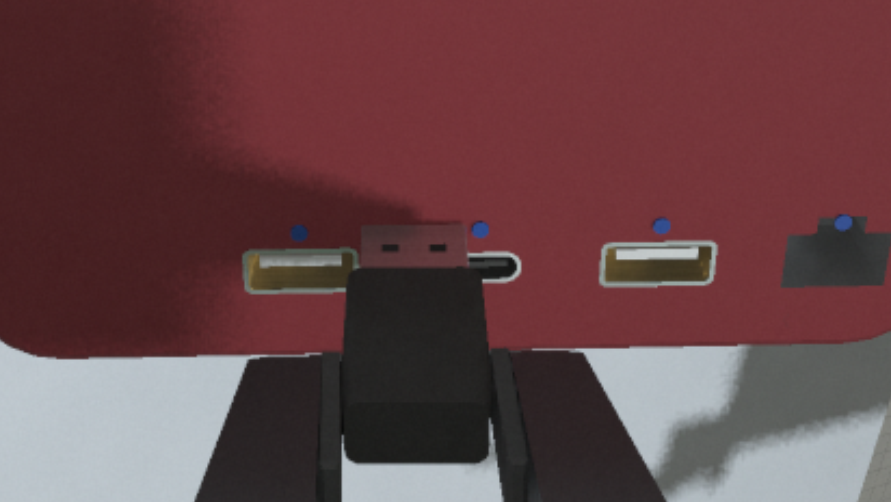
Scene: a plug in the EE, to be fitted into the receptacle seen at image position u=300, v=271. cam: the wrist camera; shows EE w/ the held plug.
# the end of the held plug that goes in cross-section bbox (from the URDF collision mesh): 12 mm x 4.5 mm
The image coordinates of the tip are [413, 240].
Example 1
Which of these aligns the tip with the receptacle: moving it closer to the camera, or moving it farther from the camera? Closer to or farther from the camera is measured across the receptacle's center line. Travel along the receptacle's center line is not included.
farther
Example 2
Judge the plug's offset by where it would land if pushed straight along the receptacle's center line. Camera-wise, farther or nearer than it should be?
Nearer
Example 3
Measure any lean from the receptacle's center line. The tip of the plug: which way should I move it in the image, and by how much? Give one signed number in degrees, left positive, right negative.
2°
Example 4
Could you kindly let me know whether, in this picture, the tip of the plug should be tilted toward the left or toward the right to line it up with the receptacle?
The tip should be tilted toward the left.
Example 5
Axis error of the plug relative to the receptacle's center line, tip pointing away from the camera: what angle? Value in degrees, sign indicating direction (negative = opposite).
0
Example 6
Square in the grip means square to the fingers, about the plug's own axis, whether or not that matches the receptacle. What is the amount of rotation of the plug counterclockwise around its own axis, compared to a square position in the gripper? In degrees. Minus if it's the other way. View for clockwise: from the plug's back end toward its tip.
0
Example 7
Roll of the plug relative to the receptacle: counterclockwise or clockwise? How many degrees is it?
0°
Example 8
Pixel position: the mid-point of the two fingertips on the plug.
[415, 376]
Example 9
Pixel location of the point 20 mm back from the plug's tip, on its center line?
[415, 335]
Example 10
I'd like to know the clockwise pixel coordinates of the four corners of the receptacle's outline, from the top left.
[247, 254], [353, 252], [354, 287], [249, 289]
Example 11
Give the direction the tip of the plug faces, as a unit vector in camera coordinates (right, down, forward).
[0.02, -0.49, 0.87]
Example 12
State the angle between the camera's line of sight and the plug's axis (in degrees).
29
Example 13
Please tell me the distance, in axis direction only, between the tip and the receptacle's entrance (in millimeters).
0
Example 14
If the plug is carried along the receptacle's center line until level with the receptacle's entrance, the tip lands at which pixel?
[413, 239]
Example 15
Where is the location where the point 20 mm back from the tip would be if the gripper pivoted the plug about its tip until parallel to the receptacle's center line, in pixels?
[420, 335]
